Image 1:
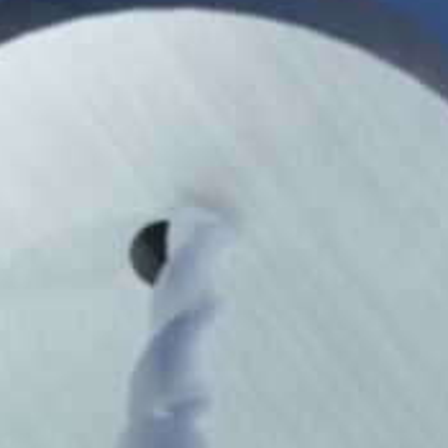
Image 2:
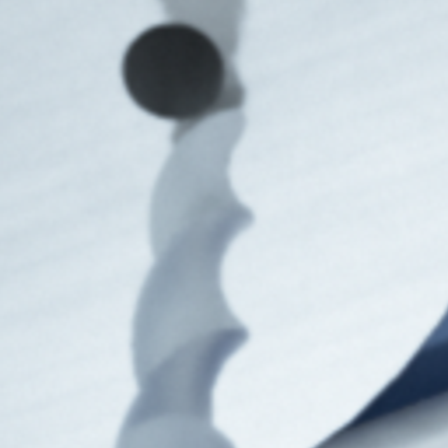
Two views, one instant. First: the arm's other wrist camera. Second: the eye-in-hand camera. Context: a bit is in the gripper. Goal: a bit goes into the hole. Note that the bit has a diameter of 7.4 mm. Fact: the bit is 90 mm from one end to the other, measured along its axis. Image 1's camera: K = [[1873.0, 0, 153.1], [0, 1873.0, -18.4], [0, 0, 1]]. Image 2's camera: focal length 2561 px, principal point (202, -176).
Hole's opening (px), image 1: (167, 255)
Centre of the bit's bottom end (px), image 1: (206, 227)
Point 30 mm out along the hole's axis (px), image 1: (145, 389)
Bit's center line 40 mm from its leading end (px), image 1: (173, 400)
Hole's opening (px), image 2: (172, 71)
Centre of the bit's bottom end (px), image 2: (208, 145)
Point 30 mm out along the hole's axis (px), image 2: (133, 238)
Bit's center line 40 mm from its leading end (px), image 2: (185, 391)
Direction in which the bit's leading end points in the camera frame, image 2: [0.04, -0.24, 0.97]
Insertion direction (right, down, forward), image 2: [0.07, -0.25, 0.96]
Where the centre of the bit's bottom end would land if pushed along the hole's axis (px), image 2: (210, 135)
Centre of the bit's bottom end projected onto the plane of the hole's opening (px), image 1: (207, 220)
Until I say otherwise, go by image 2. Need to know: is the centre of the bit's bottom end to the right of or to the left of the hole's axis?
Right
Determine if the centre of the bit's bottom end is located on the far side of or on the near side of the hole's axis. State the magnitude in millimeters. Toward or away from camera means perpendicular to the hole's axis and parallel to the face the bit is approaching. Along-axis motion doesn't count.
Far side, 4.3 mm
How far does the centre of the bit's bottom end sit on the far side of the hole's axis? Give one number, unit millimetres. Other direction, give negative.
4.3
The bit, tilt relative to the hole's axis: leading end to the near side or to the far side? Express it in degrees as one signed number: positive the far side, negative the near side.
1
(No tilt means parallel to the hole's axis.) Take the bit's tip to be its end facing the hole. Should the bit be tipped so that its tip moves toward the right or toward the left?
Its tip should move toward the right.
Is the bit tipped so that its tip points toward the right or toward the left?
Its tip points toward the left.
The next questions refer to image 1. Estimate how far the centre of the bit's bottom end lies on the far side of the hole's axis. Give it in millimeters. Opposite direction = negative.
-4.4
